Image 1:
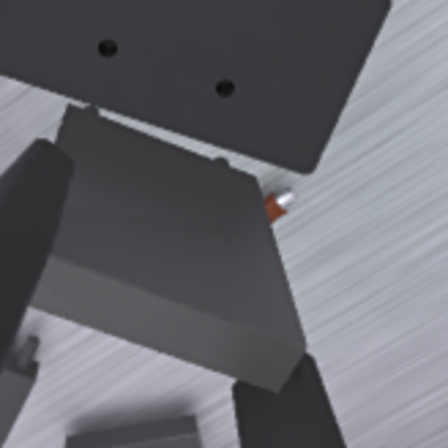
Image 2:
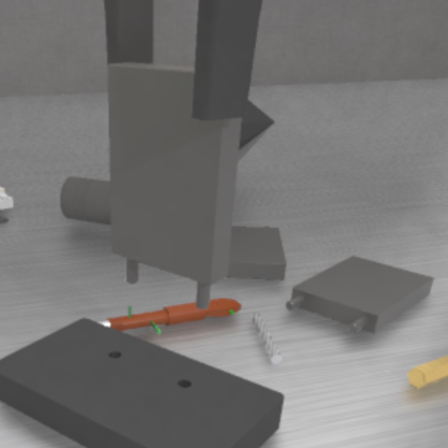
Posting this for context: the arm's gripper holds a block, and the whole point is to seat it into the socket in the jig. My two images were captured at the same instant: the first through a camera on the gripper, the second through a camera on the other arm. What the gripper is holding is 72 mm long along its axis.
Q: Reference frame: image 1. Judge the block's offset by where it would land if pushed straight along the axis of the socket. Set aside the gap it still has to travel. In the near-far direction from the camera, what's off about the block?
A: It's too far from the camera.
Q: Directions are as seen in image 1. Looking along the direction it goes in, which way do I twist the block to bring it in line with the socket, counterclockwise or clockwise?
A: Twist it 3.3° counterclockwise.
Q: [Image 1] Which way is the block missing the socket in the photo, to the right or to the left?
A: It's missing it to the left.
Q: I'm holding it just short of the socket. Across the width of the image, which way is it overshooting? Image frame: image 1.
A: To the left.
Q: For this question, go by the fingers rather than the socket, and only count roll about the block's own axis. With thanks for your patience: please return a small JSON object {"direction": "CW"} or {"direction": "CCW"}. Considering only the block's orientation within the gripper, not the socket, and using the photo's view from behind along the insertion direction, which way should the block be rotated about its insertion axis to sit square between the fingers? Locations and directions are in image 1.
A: {"direction": "CW"}
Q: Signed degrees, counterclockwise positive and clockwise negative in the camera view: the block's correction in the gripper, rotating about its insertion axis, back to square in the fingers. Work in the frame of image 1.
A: -20.0°
